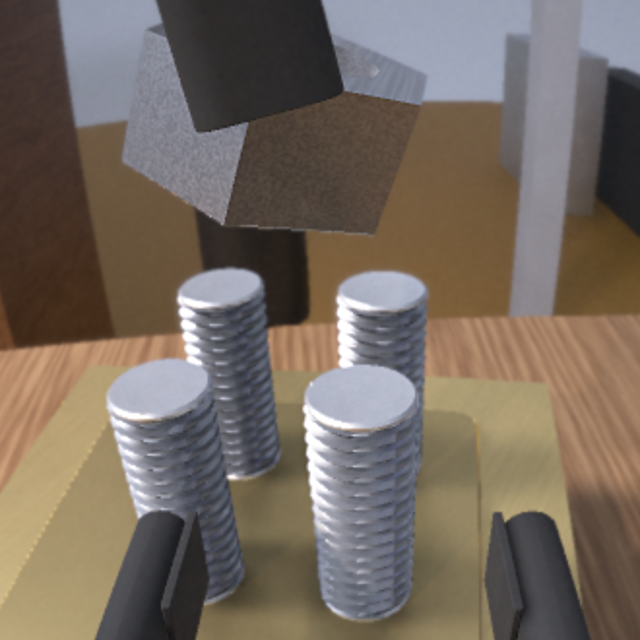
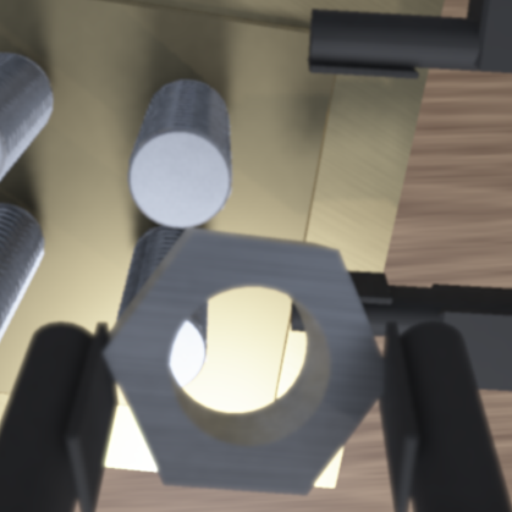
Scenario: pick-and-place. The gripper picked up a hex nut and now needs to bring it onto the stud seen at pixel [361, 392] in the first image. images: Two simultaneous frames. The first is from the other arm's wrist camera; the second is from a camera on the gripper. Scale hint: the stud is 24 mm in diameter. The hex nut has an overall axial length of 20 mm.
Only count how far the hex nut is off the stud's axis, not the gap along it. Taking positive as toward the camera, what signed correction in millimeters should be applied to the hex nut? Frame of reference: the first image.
-11.2 mm

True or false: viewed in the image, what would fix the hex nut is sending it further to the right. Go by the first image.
True

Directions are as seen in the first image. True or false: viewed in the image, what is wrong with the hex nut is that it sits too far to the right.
False

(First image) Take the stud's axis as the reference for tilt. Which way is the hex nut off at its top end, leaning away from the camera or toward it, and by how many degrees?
Toward the camera, 6°

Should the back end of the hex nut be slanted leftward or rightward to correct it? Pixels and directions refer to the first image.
It should be slanted leftward.

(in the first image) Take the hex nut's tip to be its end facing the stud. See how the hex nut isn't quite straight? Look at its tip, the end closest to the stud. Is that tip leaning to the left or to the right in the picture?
Left
